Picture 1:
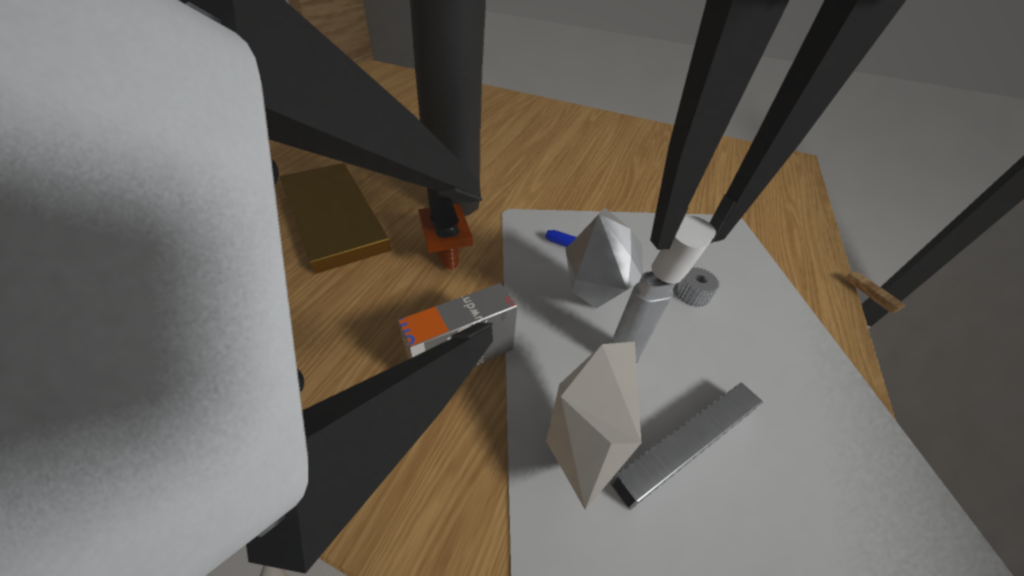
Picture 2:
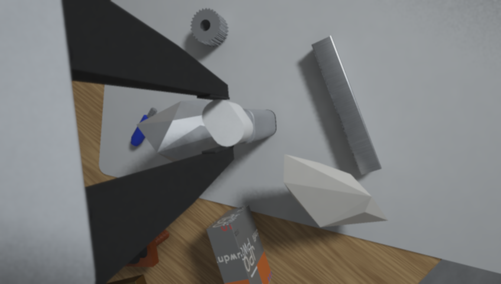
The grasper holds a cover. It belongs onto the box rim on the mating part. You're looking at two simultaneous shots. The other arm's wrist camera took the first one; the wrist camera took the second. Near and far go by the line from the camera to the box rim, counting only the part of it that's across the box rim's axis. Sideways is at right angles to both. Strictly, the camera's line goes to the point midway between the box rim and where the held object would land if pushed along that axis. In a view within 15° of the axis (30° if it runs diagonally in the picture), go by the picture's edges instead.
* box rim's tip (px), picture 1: [659, 278]
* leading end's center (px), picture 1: [670, 267]
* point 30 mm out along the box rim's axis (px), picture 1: [674, 244]
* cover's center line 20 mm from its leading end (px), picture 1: [684, 246]
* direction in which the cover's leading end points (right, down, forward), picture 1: [-0.10, 0.61, 0.79]
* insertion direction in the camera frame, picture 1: [-0.05, 0.69, 0.72]
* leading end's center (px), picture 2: [235, 122]
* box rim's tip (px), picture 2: [238, 127]
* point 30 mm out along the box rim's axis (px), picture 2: [223, 129]
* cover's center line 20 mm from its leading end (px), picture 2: [228, 122]
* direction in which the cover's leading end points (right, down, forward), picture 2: [0.18, -0.07, 0.98]
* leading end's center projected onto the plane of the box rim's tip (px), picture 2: [239, 122]
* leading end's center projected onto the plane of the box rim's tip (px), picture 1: [664, 279]
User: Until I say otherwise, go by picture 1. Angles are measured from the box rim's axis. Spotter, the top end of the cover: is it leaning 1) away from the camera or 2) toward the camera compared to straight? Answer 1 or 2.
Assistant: 2
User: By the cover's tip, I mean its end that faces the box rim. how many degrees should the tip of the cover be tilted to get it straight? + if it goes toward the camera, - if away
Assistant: +4°
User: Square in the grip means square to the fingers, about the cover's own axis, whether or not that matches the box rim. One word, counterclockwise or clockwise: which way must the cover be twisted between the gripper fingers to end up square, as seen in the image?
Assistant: clockwise
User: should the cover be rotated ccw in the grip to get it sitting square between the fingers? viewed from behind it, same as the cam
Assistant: no
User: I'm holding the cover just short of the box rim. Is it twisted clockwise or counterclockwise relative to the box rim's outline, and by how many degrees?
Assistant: Counterclockwise, 31 degrees.
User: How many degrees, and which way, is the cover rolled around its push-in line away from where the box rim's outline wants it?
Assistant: 31° counterclockwise.
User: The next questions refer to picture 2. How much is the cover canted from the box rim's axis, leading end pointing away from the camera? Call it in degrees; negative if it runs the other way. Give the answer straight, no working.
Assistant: +6
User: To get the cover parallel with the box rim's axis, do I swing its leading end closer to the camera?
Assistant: yes
